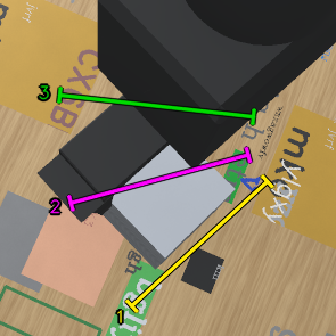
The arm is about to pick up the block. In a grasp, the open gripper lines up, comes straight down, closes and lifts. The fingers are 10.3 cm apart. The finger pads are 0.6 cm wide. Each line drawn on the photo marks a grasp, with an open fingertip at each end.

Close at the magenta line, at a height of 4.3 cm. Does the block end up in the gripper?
Yes
